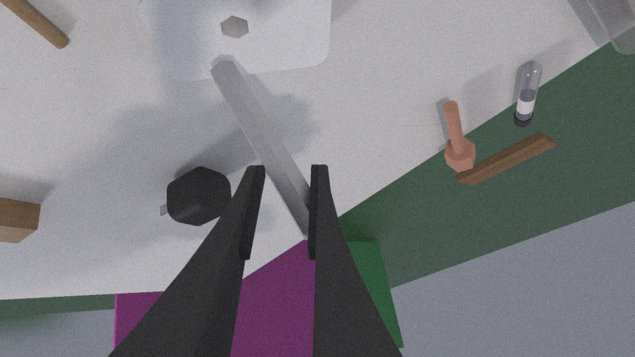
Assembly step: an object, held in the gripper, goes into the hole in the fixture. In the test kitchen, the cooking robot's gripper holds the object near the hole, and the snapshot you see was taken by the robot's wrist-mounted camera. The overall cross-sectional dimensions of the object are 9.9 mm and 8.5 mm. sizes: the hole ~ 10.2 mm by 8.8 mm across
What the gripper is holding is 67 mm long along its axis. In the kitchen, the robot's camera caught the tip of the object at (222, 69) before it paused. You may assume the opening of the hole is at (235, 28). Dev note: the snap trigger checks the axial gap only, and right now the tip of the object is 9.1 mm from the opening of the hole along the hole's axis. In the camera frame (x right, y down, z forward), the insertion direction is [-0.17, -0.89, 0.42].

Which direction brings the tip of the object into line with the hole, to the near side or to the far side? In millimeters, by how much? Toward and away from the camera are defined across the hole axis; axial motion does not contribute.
Near side, 9.5 mm
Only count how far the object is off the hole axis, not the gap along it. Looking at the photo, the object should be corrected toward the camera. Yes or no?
Yes
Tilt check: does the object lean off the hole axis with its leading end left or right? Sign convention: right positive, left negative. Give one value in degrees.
-19
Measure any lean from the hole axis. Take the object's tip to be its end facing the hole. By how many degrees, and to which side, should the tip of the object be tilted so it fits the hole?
19° to the right
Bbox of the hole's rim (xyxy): [220, 16, 249, 39]
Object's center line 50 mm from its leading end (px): (289, 183)
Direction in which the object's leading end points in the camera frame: [-0.49, -0.79, 0.37]
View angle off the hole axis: 43°
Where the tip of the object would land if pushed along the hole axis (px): (220, 49)
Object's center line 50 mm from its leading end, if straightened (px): (234, 200)
